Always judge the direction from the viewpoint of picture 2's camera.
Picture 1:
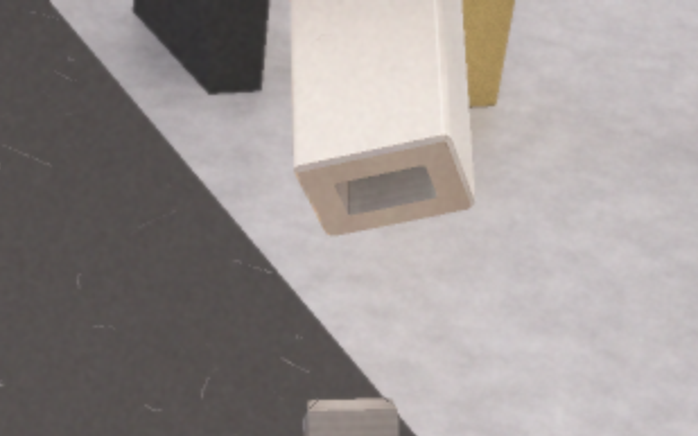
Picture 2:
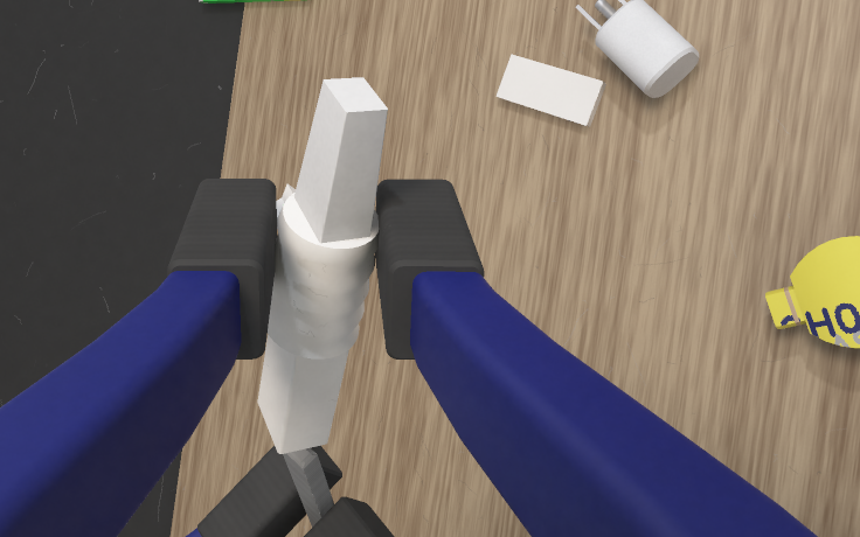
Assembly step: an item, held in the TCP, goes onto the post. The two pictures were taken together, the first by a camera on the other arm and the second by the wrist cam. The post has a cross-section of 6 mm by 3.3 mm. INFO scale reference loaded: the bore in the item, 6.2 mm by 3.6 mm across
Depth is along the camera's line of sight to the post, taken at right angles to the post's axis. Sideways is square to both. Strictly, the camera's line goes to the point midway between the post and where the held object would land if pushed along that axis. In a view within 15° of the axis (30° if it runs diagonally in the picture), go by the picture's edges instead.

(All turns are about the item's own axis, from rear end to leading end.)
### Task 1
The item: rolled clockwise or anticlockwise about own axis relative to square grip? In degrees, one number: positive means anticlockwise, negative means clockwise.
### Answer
21.3
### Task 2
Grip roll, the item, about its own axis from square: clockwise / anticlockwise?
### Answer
Anticlockwise
